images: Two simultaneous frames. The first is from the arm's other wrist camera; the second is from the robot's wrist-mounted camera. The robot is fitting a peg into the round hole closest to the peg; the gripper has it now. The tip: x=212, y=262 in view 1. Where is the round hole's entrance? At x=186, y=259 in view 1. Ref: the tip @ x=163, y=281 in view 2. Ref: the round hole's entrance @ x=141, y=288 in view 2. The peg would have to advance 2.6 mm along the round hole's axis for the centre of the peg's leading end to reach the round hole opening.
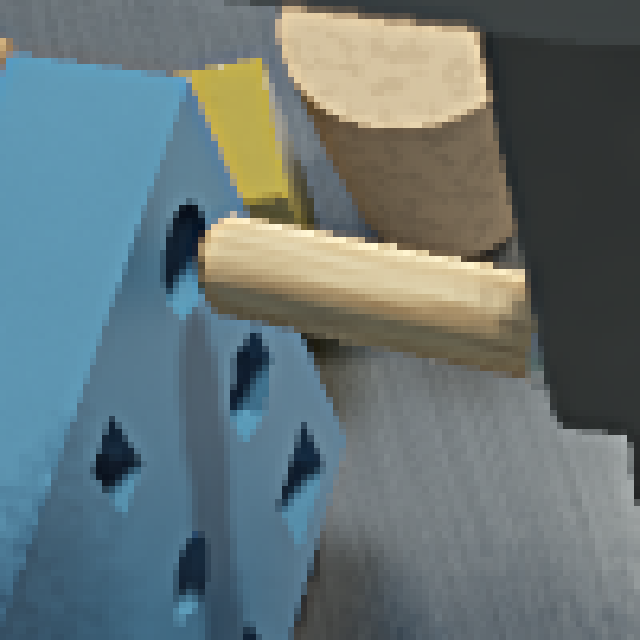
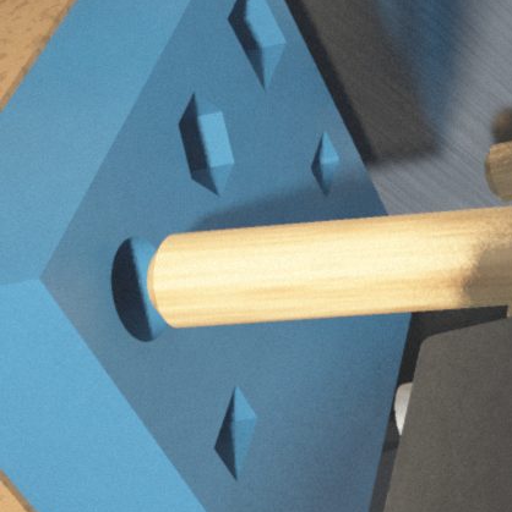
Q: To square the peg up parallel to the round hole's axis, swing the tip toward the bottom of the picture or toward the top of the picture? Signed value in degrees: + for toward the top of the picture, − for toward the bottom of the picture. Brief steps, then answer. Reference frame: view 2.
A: Tip at x=163, y=281
30 mm back along its center line: x=429, y=261
If it were straight, that would be at x=424, y=234
The difference has a component of 27.5 px toward the bottom of the picture
At about 9.57 px/mm, that's 27.5 / 9.57 = 2.9 mm
Its back end leans asin(2.9 / 30) = 6° that way, so its tip points toward the top of the picture
Final answer: -6
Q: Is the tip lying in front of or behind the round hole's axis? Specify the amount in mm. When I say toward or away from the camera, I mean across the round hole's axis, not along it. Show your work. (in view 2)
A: View 2: tip at x=163, y=281, round hole at x=141, y=288
View 1: tip at x=212, y=262, round hole at x=186, y=259
Let g be the gap along the axis, d the offset away from view 2's camera, and s the offset downward in view 2
s ≈ -0.4 mm
In view 2 it looks 2.3 mm out along the axis: 0.86 g + 0.51 d = 2.3
In view 1 it looks 0.0 mm across the axis (down is positive): 0.94 d + 0.34 s = 0.0
Solving: g = 2.6 mm, d = 0.1 mm
Final answer: behind, 0.1 mm
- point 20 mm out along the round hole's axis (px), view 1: x=373, y=287
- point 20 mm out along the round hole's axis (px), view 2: x=312, y=258
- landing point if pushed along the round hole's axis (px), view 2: x=142, y=285
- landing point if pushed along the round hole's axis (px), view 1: x=188, y=259
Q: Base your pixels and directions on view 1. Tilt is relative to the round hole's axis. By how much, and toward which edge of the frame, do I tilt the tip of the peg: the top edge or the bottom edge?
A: 3° toward the bottom edge
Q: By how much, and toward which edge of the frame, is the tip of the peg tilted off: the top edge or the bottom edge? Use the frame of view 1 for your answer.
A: 3° toward the top edge
